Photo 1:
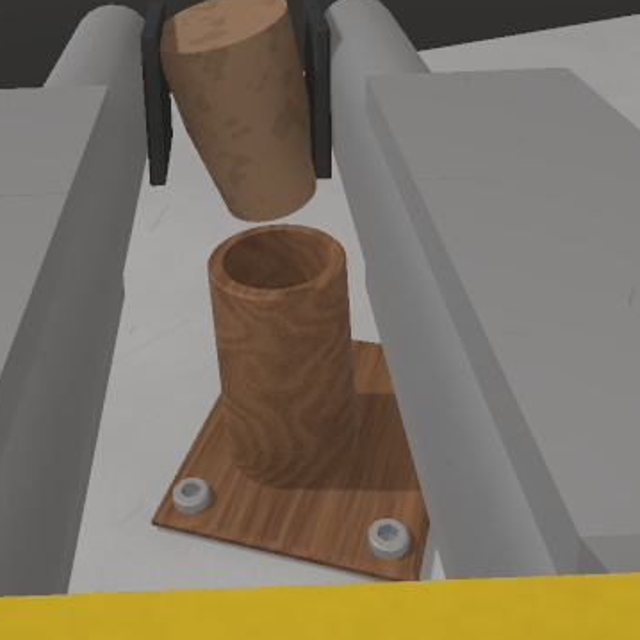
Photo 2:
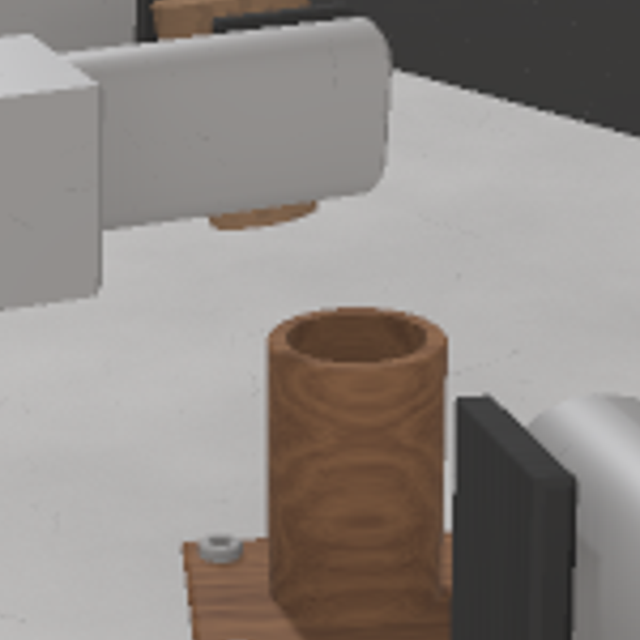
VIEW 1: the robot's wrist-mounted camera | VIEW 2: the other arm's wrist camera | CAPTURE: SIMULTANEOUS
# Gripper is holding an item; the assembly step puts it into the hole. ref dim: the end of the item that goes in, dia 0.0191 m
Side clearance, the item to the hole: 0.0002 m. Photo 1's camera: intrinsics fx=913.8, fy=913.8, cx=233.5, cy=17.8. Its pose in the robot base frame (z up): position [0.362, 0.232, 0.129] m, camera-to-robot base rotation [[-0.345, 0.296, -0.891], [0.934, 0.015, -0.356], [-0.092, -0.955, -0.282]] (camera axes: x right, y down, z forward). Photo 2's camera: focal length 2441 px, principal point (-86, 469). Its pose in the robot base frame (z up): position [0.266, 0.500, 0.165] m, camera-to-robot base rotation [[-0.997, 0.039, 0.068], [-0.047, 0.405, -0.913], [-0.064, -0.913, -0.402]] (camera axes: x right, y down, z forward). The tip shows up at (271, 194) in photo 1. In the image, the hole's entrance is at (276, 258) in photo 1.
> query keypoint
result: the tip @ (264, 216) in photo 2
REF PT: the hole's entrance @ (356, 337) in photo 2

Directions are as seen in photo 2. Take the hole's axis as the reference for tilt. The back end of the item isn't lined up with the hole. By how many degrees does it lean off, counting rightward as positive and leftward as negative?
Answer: -8.6°
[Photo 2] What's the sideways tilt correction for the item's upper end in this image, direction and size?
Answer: Right, 8.6°
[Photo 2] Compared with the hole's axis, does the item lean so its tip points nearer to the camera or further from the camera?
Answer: Nearer
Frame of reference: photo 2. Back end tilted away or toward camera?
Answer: away
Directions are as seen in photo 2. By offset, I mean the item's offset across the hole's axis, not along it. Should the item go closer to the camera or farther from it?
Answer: Farther
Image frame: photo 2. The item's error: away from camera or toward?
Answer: Toward the camera.
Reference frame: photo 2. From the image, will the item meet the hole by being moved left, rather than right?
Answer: No
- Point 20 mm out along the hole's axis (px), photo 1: (267, 155)
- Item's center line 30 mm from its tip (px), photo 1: (219, 22)
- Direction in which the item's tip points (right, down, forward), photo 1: [0.27, 0.90, 0.35]
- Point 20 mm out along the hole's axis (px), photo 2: (357, 198)
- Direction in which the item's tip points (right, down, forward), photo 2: [0.19, 0.95, 0.26]
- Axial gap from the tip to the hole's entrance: 19.8 mm
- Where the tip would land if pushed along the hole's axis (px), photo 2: (265, 354)
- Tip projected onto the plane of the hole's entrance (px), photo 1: (281, 303)
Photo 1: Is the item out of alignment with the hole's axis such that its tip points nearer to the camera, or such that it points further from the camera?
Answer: Further
